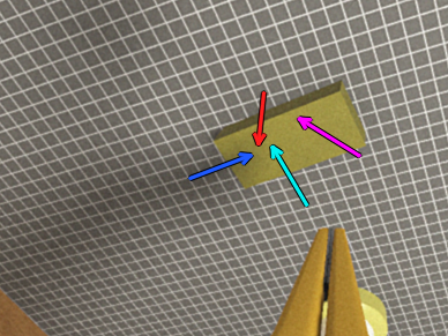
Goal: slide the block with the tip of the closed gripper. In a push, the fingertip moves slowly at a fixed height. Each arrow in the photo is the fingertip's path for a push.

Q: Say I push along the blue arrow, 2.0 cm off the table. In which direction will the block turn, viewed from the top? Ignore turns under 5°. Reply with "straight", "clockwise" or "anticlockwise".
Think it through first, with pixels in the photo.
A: The push goes from (190, 178) to (250, 155).
In the photo, it goes mostly right.
The center of mass is at (292, 135). Projected to the push's height, it's at (290, 140).
The push's line passes through the center of mass.
Pushing right, through the center of mass, slides it with almost no turn.
Answer: straight
